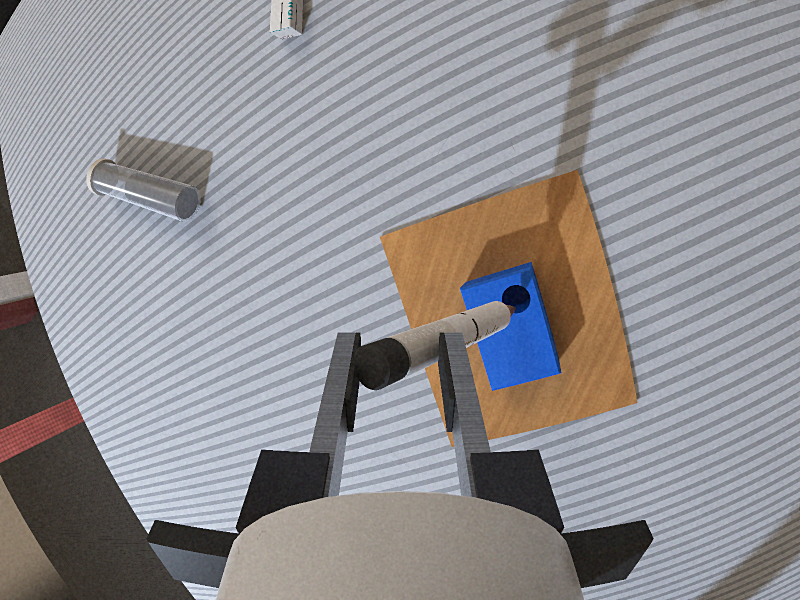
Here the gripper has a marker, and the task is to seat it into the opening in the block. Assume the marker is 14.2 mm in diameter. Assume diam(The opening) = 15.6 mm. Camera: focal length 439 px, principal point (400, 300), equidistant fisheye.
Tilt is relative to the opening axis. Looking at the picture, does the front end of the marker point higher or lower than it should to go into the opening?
lower

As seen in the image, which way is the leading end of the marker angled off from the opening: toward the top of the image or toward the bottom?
bottom

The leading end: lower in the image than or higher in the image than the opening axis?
lower

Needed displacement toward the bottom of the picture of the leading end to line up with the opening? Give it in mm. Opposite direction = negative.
-4

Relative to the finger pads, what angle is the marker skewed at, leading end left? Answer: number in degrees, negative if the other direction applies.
-35.3

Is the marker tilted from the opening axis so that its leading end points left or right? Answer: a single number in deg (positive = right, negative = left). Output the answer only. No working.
+18.5

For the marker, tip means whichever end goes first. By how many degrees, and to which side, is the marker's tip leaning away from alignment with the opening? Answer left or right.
18.5 degrees, right
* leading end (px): (514, 308)
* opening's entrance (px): (516, 299)
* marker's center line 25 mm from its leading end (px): (496, 315)
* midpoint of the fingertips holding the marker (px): (399, 348)
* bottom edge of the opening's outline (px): (515, 313)
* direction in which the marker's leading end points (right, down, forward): [0.58, -0.13, 0.81]

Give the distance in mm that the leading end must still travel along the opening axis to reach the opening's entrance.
Can't tell exactly when looking along the axis: probably 0 to 15 mm. A side view would settle it.
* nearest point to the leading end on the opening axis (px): (515, 301)
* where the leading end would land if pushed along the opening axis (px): (515, 305)
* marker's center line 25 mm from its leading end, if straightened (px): (512, 319)
